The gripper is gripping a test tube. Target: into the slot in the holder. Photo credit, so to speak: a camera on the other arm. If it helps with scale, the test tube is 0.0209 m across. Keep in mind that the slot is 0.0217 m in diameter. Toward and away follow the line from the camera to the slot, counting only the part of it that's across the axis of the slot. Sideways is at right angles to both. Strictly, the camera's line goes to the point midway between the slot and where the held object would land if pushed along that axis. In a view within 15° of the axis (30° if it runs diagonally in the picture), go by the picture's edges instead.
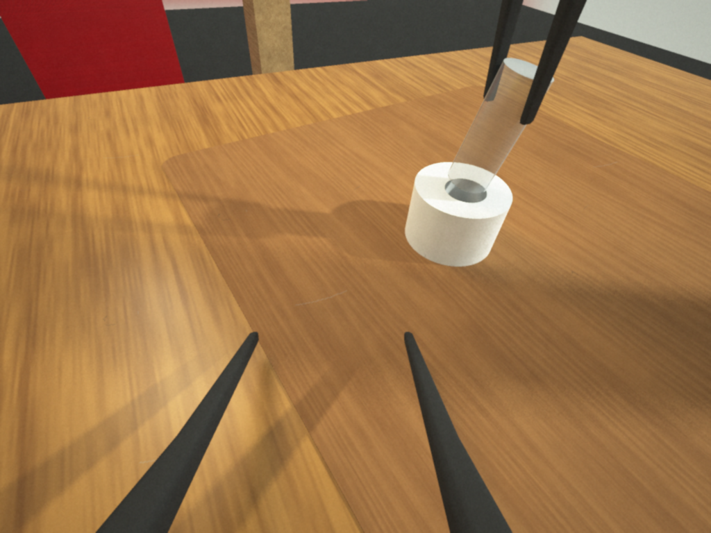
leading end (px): x=466, y=181
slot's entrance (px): x=465, y=190
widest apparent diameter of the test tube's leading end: 38 px
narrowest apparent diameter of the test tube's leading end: 19 px
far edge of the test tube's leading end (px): x=469, y=172
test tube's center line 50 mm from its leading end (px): x=523, y=79
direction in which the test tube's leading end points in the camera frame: [-0.23, 0.64, 0.73]
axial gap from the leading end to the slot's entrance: 5.5 mm
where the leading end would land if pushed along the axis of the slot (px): x=463, y=190
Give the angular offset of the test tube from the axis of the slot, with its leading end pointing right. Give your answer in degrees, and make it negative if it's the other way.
-10
